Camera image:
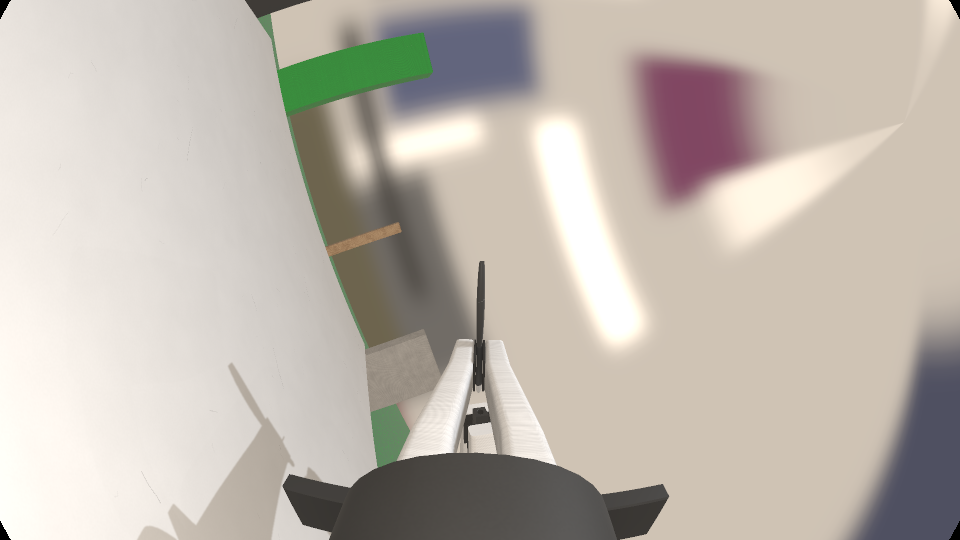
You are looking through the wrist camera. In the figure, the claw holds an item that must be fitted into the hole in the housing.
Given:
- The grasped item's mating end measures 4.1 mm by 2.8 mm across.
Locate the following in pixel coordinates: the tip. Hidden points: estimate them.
(478, 391)
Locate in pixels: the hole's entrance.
(480, 411)
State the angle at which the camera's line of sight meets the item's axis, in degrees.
55
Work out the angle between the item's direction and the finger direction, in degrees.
90
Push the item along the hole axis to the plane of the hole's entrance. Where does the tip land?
(478, 412)
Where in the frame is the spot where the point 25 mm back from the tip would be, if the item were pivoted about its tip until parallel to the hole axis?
(478, 350)
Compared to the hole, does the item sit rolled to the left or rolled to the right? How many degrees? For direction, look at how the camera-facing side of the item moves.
Unclear from this view: probably between 62 degrees left and 7 degrees left. A closer look or another angle would help.
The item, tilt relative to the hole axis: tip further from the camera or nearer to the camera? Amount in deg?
2 degrees further
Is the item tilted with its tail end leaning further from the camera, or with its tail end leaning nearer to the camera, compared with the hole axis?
Nearer
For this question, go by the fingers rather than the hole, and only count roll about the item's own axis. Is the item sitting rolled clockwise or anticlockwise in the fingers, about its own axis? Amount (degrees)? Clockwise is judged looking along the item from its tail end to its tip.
Can't tell exactly from this view: somewhere between 48 degrees clockwise and 7 degrees anticlockwise. A closer look or another angle would help.
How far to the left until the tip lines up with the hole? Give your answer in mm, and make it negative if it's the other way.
-1
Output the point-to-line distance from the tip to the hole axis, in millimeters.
1
